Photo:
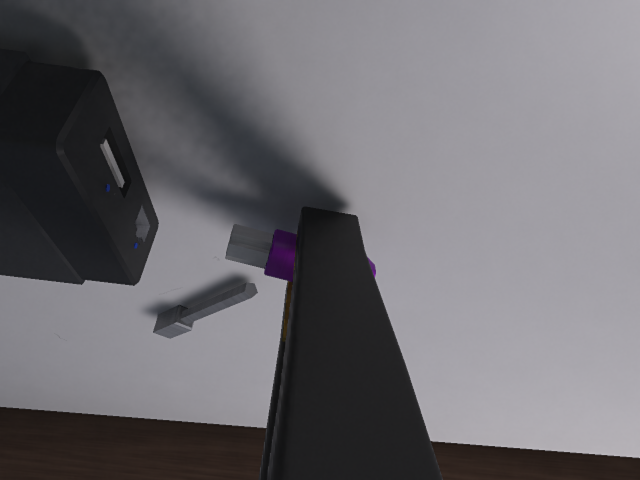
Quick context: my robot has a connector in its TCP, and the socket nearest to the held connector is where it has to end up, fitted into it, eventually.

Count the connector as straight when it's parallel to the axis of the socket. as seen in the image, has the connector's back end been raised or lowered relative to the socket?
it's been lowered.
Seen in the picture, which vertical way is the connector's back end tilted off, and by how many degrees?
Down, 8°
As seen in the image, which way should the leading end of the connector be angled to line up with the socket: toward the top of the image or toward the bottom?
bottom
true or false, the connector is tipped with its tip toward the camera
true
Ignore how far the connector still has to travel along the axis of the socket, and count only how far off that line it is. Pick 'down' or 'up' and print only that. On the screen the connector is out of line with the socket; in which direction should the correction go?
up
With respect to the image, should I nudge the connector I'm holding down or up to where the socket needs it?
up
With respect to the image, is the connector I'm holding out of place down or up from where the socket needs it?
down
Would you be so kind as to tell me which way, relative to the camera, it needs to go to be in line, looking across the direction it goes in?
Toward the camera
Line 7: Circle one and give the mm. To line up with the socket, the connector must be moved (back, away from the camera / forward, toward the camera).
Forward, toward the camera, 8.3 mm
